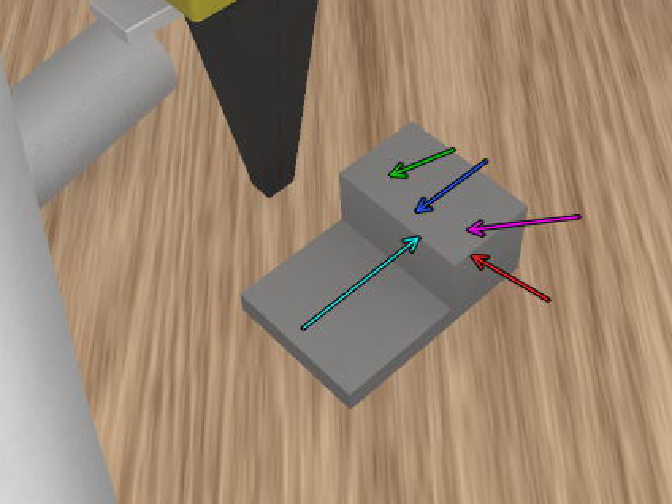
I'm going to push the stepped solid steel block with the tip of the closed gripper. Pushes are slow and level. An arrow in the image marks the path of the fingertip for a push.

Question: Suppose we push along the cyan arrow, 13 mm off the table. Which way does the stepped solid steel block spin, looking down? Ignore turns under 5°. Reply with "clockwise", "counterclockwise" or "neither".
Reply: neither

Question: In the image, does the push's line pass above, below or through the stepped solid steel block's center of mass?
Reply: Through it

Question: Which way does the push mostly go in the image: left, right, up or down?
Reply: right

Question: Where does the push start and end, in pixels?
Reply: From (303, 328) to (417, 238)
